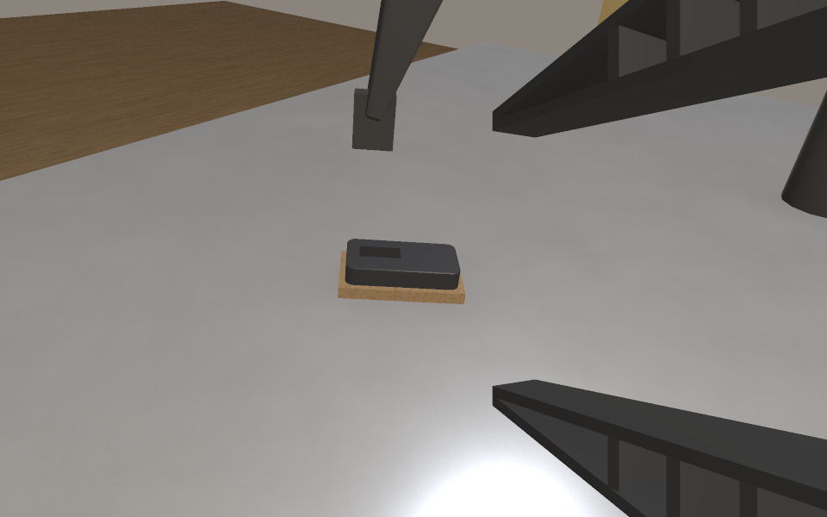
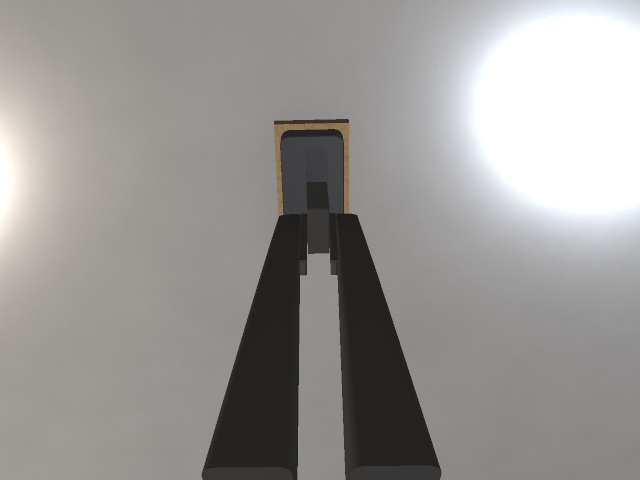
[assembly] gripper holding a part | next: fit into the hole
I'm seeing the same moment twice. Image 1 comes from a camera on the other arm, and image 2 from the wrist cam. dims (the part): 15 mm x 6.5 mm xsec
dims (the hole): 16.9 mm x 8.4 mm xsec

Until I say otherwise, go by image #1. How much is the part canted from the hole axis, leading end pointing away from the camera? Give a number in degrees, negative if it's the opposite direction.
-1
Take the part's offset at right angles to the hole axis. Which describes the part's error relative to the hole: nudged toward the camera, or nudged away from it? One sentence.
It's nudged toward the camera.
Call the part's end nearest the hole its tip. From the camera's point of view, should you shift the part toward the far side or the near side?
The far side
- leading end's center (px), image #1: [372, 147]
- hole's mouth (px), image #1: [380, 252]
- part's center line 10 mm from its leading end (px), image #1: [373, 121]
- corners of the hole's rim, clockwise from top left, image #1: [359, 246], [399, 248], [400, 258], [359, 256]
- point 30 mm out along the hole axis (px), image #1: [385, 185]
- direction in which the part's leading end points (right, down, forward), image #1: [-0.09, 0.87, 0.49]
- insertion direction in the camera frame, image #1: [-0.10, 0.86, 0.50]
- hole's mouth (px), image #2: [316, 169]
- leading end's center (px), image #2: [316, 203]
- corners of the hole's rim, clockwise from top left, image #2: [305, 149], [327, 148], [327, 189], [306, 189]
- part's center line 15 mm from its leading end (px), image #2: [318, 223]
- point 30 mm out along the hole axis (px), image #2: [317, 201]
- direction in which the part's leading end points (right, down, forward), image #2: [-0.02, -0.45, 0.89]
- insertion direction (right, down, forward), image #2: [-0.01, -0.46, 0.89]
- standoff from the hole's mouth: 45.1 mm
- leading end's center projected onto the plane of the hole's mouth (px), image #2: [315, 154]
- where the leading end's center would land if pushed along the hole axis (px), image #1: [365, 251]
